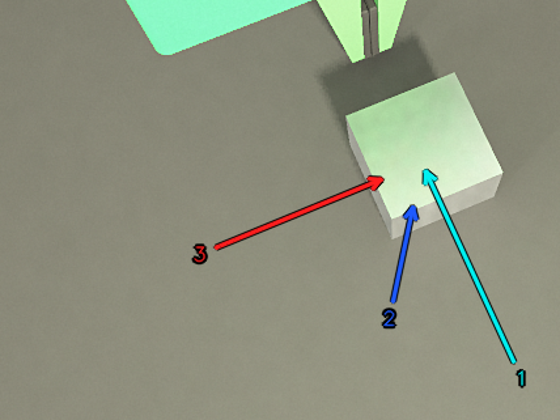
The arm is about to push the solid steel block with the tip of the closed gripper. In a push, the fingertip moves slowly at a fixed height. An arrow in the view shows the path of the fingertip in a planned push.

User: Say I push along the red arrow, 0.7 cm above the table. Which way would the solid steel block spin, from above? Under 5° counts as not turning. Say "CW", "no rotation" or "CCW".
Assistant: no rotation
